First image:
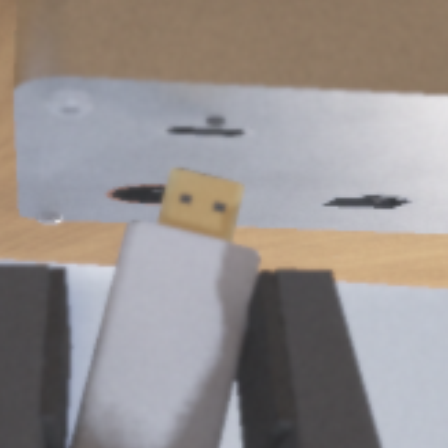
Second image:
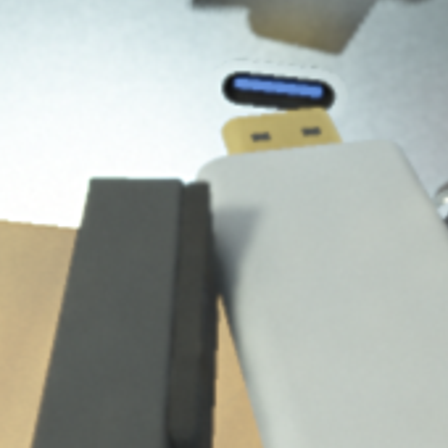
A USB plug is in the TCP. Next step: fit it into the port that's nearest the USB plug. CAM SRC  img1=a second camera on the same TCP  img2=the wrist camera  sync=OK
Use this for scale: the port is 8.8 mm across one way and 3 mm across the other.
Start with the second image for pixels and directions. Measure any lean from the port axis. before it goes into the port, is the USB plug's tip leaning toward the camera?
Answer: yes
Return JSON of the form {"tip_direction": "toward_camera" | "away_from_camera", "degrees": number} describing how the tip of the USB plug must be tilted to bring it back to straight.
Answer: {"tip_direction": "away_from_camera", "degrees": 2}
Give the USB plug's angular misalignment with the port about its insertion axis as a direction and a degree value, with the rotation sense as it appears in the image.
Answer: anticlockwise 6 deg
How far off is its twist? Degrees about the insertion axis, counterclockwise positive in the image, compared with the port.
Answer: +6
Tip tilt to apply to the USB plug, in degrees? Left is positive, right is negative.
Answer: -13°
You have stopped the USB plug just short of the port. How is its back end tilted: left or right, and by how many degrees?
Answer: Right, 13°
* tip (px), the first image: (207, 176)
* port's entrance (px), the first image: (206, 131)
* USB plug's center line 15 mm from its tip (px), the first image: (176, 310)
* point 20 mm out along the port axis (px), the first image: (207, 314)
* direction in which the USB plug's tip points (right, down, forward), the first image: [0.25, -0.95, 0.20]
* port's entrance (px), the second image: (278, 92)
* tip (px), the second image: (275, 125)
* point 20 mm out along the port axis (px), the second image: (275, 243)
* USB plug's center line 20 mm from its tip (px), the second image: (350, 298)
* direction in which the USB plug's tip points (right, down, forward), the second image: [-0.21, -0.50, 0.84]
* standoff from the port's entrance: 5 mm
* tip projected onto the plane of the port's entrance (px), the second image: (276, 92)
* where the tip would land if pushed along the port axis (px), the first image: (207, 131)
